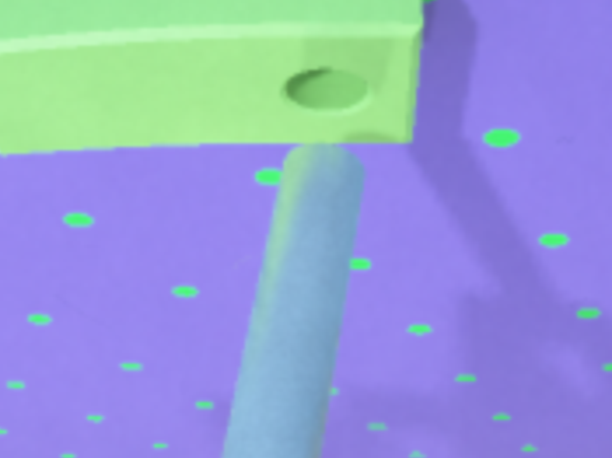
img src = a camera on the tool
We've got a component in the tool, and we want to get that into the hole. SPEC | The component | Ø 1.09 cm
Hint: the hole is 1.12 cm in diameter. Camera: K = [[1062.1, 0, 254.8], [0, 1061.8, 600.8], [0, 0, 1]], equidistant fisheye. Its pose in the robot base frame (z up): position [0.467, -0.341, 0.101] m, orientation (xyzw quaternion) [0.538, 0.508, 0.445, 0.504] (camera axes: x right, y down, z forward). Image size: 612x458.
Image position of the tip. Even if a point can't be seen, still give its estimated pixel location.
[325, 162]
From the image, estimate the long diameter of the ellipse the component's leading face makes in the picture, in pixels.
59 px
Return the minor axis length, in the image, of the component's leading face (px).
39 px
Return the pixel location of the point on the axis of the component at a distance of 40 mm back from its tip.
[278, 419]
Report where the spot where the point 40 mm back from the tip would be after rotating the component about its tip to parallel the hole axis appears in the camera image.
[321, 451]
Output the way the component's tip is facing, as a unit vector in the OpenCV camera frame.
[0.17, -0.93, 0.31]
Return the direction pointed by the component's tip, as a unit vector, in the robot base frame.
[0.23, 0.12, -0.97]
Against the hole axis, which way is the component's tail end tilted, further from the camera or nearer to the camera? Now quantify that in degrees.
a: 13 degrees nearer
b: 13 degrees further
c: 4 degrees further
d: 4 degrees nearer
a
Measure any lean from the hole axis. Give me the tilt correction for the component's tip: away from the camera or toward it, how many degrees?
Toward the camera, 13°
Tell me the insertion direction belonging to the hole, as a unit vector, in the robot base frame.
[0.00, 0.00, -1.00]
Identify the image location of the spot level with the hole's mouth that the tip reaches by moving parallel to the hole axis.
[326, 93]
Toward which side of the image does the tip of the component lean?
Right
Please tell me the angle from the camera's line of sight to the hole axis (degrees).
57 degrees
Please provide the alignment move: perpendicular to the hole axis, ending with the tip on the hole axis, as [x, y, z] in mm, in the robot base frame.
[0.0, 0.0, 0.0]
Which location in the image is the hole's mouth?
[326, 93]
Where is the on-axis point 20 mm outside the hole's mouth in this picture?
[325, 220]
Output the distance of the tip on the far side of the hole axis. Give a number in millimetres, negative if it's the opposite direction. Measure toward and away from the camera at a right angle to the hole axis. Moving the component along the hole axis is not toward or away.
0.0
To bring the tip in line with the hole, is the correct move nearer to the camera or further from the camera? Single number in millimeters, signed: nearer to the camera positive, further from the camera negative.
0.0
